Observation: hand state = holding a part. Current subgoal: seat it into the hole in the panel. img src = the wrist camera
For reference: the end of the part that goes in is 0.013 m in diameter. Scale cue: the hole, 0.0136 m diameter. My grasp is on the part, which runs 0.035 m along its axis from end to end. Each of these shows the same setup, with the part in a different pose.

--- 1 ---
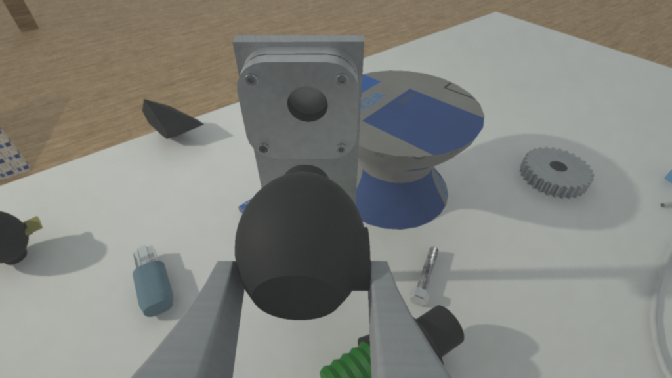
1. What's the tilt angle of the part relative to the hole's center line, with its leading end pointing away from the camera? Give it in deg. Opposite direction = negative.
0
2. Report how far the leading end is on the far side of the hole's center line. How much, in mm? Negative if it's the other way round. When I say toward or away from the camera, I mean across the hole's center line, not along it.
+2.3
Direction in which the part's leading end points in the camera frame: [0.00, -0.70, 0.72]
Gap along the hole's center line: 34.8 mm

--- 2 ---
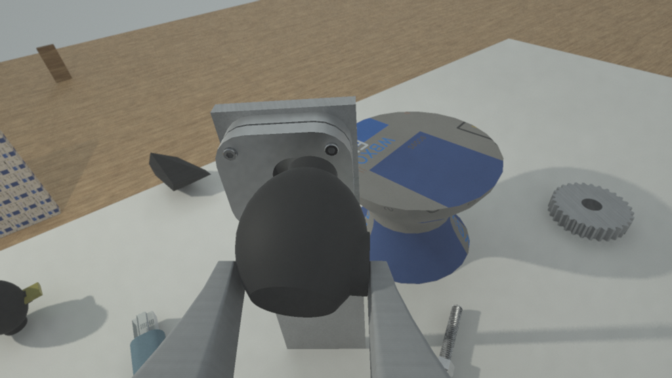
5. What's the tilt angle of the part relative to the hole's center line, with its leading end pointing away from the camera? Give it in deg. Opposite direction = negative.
-14
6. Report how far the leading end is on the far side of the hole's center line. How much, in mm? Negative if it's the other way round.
-9.8
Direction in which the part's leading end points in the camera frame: [0.08, -0.80, 0.60]
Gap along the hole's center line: 9.1 mm

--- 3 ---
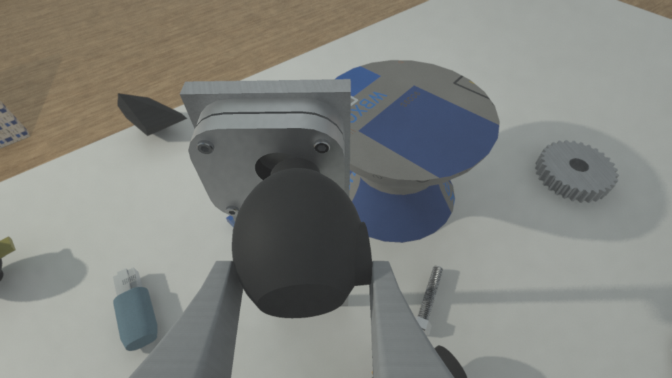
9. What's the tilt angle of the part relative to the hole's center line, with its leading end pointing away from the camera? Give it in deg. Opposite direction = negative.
+1
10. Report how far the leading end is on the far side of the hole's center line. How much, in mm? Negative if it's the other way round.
-0.9
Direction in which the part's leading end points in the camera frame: [-0.10, -0.78, 0.62]
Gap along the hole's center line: 1.3 mm

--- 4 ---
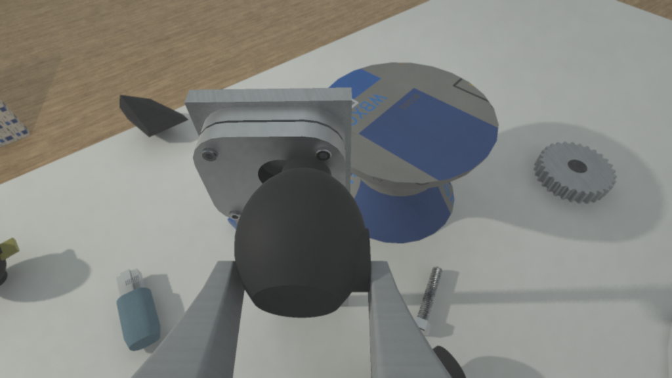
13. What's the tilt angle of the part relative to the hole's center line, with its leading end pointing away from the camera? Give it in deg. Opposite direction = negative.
0
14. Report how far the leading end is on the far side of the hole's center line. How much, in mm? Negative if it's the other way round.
-4.0
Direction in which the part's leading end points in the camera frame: [0.02, -0.78, 0.62]
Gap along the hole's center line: 1.2 mm

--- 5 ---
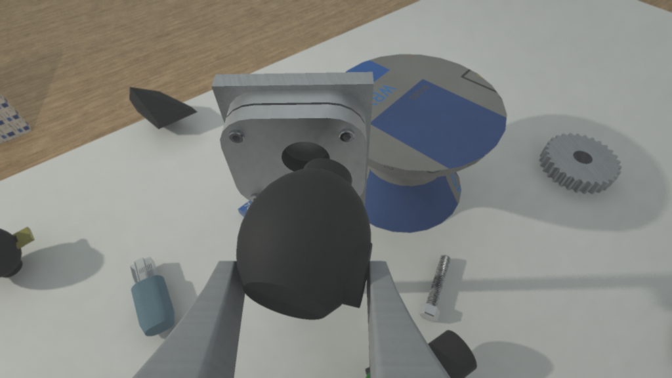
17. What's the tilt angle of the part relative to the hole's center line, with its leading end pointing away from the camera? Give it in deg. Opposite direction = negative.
-2
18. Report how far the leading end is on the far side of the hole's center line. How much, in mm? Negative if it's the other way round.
-3.5
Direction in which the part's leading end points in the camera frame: [0.25, -0.77, 0.58]
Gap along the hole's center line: 8.2 mm
